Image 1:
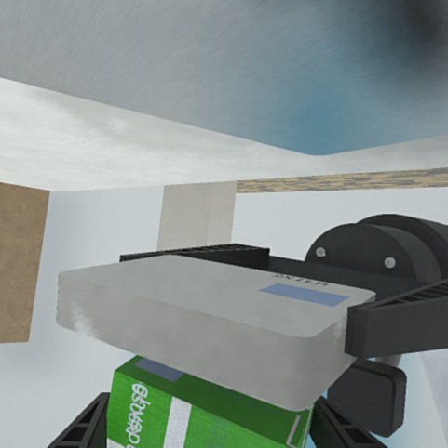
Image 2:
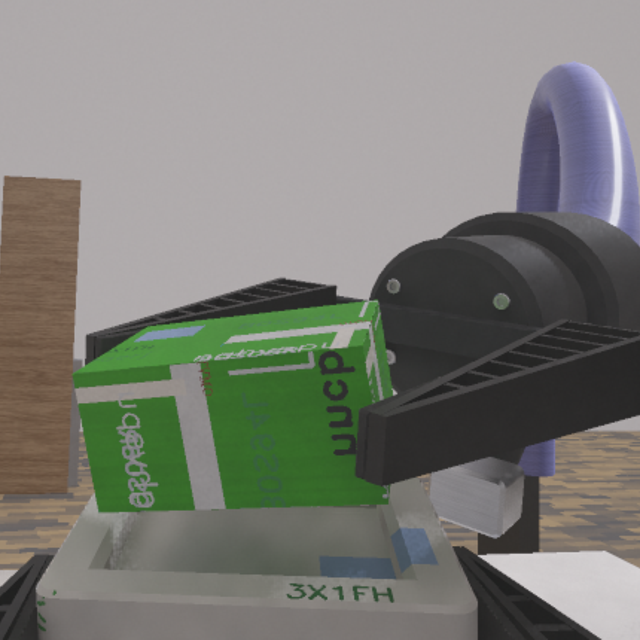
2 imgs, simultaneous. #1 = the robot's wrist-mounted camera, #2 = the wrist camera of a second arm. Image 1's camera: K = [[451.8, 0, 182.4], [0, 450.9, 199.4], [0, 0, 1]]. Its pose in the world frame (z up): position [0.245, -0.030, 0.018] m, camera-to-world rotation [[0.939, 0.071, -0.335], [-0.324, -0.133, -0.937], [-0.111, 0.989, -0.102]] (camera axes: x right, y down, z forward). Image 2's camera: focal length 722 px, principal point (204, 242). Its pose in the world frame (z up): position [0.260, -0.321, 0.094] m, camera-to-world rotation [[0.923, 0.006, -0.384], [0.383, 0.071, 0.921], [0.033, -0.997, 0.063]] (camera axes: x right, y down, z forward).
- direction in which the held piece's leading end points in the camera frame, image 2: [0.17, 0.98, 0.07]
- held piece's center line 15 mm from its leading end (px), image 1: (213, 420)
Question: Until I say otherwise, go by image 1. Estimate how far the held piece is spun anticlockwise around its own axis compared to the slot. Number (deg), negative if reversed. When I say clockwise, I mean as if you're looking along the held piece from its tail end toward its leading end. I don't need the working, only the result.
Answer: -11
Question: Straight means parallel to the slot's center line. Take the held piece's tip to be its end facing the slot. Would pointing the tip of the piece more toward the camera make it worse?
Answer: Yes
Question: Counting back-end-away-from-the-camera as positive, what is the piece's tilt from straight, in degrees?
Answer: 5 degrees
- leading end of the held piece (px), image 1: (221, 377)
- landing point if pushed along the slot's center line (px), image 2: (259, 534)
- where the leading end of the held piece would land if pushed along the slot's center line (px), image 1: (224, 330)
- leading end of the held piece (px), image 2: (258, 464)
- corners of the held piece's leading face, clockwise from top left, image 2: (167, 437), (397, 422), (388, 504), (98, 513)
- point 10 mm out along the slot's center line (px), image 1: (205, 367)
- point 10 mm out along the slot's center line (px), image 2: (252, 474)
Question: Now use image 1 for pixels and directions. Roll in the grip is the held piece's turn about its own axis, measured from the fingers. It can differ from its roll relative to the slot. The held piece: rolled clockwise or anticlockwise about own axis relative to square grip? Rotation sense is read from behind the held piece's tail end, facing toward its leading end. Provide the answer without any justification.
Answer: anticlockwise
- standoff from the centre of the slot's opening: 15.1 mm
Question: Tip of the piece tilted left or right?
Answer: Right
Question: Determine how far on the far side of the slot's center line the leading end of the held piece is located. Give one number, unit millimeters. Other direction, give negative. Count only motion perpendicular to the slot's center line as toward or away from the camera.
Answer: 5.6
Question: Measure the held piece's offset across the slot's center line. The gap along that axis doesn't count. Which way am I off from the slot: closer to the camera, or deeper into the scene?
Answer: Deeper into the scene.
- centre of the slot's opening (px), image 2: (253, 518)
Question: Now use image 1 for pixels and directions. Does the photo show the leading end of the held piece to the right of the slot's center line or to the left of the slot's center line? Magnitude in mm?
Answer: 5.2 mm right
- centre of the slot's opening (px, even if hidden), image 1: (207, 335)
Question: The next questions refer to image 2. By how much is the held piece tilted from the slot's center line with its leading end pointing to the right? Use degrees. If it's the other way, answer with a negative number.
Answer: 8
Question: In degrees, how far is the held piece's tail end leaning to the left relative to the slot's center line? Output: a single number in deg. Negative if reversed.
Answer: 8
